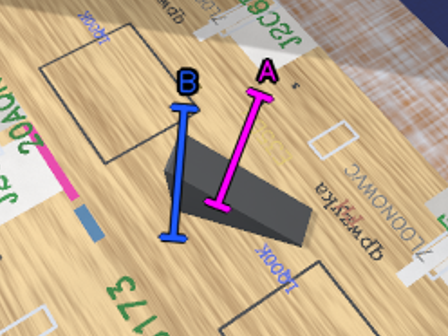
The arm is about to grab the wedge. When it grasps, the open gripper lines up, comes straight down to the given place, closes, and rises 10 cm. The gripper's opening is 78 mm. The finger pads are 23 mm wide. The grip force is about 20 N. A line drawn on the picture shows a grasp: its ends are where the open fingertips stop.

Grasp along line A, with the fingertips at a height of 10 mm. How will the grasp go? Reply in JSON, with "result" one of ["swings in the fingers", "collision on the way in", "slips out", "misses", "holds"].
{"result": "collision on the way in"}
